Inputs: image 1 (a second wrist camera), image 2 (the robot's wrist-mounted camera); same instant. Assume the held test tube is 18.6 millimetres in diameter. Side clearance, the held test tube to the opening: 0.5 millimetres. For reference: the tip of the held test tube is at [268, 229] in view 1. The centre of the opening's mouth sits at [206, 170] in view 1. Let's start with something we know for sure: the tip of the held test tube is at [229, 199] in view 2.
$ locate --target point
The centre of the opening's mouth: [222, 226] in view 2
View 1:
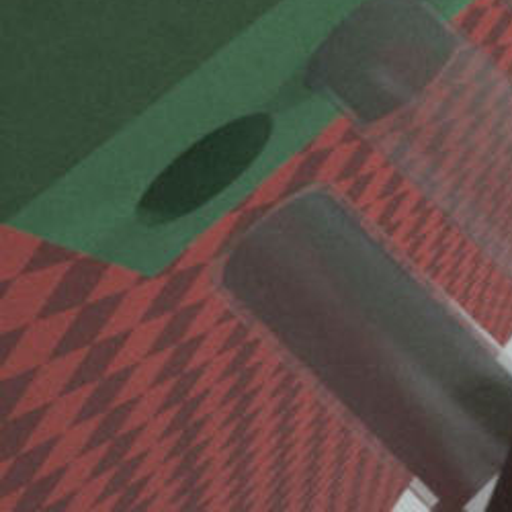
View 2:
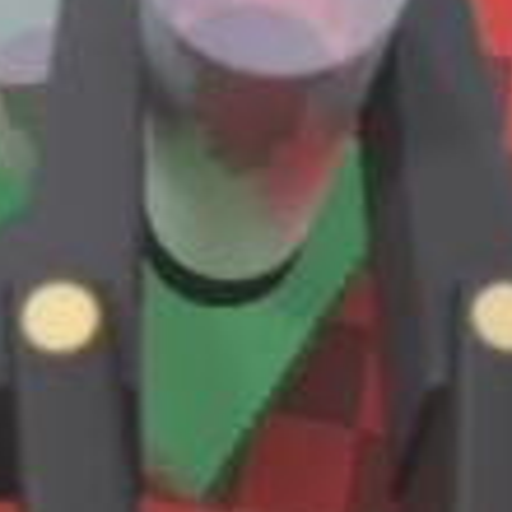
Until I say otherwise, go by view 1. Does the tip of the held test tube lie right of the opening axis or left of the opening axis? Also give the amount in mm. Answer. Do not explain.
0.1 mm right
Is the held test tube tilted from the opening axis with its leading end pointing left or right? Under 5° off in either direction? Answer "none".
none
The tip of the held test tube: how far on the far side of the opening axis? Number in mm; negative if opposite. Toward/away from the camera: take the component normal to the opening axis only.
0.9
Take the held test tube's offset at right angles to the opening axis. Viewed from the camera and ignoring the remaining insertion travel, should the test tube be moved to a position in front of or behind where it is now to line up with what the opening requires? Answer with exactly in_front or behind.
in_front
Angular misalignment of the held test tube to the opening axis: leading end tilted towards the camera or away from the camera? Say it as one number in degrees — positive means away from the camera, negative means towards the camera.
0
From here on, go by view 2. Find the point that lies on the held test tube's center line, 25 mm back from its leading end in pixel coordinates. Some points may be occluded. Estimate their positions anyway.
[240, 139]
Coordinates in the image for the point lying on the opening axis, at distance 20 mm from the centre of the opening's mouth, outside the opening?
[229, 186]
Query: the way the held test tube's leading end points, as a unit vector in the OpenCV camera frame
[0.00, 0.30, 0.96]
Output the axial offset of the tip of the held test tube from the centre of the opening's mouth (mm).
10.8
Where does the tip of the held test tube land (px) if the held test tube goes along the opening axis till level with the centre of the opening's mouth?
[225, 219]
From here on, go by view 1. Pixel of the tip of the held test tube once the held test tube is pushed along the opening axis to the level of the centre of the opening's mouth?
[209, 171]
